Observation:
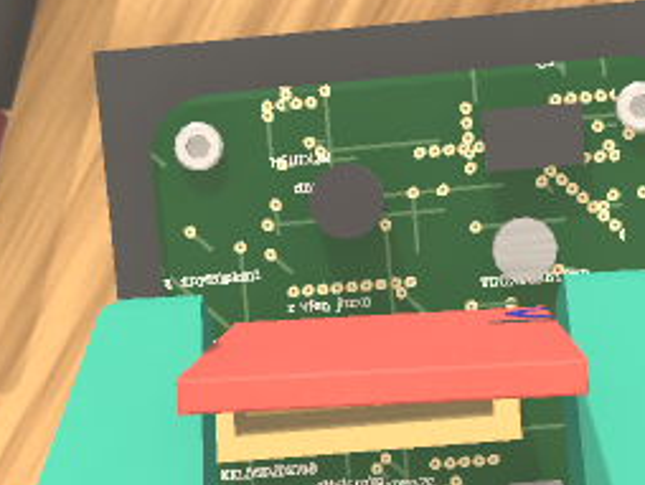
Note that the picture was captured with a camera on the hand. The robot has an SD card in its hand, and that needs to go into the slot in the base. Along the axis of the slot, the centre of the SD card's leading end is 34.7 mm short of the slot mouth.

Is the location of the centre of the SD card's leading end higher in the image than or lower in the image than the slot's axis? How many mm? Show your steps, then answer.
Leading end at (389, 327), slot at (362, 405)
Gap along the axis ≈ 34.7 mm
Pushed straight in, it lands at (389, 291)
Its miss has a component of 114.3 px toward the top of the picture
Scale that way ≈ 9.97 px/mm
Offset = 114.3 / 9.97 = 11.5 mm
=> 11.5 mm higher
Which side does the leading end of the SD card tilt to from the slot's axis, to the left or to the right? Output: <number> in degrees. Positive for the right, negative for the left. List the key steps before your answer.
Leading end at (389, 327)
30 mm back along its center line: (381, 383)
If it were straight, that would be at (389, 379)
The difference has a component of 8.3 px to the left
At about 16.87 px/mm, that's 8.3 / 16.87 = 0.5 mm
Its tail end leans asin(0.5 / 30) = 1° that way, so its leading end points to the right
=> 1
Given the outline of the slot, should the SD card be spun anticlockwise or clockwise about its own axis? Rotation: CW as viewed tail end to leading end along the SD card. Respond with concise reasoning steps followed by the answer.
Across its leading end, its midline runs from (236, 335) to (544, 319)
Matched to the slot, that would run from (236, 340) to (544, 315)
So it's rolled about 2° clockwise
=> anticlockwise
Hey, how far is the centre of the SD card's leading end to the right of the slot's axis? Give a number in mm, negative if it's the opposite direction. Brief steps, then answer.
Leading end at (389, 327), slot at (362, 405)
Gap along the axis ≈ 34.7 mm
Pushed straight in, it lands at (389, 291)
Its miss has a component of 26.1 px to the right
Scale that way ≈ 10.05 px/mm
Offset = 26.1 / 10.05 = 2.6 mm
=> 2.6
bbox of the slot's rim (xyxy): [231, 375, 494, 436]
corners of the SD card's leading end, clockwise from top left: (235, 322), (543, 305), (545, 332), (237, 349)
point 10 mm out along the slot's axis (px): (360, 422)
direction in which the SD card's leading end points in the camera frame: [0.07, -0.11, 0.99]
